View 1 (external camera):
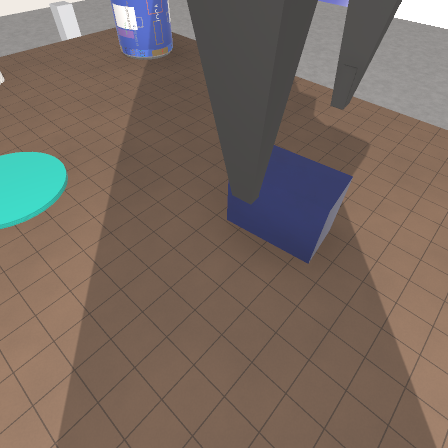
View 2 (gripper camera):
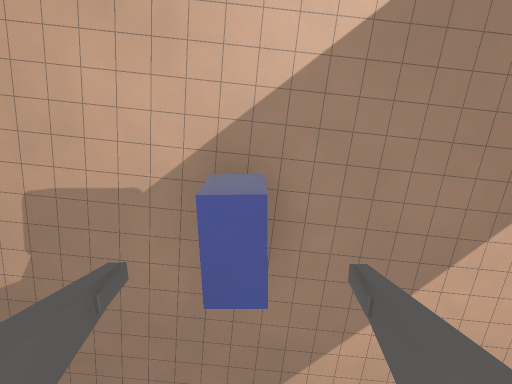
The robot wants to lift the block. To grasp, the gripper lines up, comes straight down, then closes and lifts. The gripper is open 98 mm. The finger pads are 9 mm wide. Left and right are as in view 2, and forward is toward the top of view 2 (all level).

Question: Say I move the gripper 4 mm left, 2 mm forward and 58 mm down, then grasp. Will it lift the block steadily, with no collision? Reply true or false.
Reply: true

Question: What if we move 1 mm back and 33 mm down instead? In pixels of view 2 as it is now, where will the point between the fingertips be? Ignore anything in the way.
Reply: (242, 242)

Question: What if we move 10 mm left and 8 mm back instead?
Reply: (215, 287)

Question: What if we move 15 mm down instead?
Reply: (239, 255)

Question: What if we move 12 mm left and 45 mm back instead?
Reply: (213, 353)

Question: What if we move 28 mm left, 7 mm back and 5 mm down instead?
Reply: (178, 279)

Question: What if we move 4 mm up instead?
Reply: (236, 276)
